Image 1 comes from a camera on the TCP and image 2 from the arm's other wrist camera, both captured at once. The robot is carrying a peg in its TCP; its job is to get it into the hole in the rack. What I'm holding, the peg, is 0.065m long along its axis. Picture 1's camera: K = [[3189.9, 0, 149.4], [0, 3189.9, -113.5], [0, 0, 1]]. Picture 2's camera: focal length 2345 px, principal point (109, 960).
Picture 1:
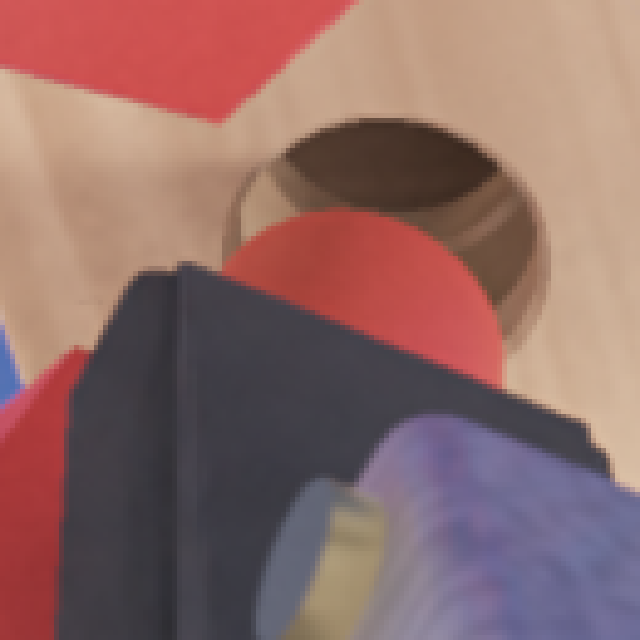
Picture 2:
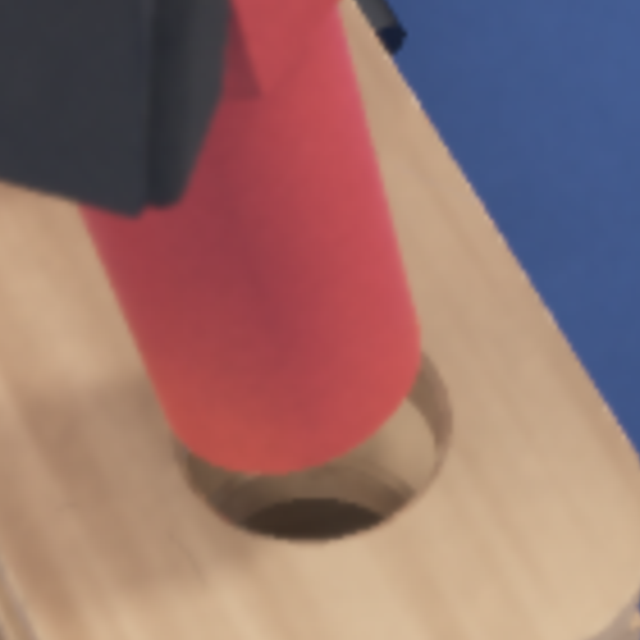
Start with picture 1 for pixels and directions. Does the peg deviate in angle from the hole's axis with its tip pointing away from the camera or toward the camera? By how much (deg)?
5 degrees away
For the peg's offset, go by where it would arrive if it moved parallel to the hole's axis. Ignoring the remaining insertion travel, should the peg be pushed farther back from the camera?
No.
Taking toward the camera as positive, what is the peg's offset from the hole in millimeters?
-1.2 mm
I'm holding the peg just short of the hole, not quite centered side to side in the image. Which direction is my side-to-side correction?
Rightward.
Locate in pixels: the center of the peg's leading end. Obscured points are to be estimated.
(351, 356)
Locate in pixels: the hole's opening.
(385, 261)
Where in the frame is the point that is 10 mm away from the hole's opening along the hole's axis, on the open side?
(379, 348)
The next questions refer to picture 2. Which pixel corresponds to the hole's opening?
(310, 423)
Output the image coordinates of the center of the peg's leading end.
(288, 362)
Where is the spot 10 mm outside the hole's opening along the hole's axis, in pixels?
(309, 333)
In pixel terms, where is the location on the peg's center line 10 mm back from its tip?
(252, 256)
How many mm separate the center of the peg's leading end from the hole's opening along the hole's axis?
8.9 mm
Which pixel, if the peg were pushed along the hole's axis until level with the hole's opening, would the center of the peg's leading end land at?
(290, 441)
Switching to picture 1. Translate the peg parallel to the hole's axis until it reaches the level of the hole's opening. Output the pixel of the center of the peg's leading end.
(357, 277)
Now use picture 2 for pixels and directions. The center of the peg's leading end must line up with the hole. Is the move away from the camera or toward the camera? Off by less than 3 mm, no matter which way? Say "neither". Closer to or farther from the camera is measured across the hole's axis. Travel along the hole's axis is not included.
neither
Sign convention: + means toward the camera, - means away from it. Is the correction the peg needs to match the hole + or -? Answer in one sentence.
The correction is -.
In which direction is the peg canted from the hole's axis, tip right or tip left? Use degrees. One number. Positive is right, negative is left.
+11
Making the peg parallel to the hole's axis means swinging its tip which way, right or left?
left
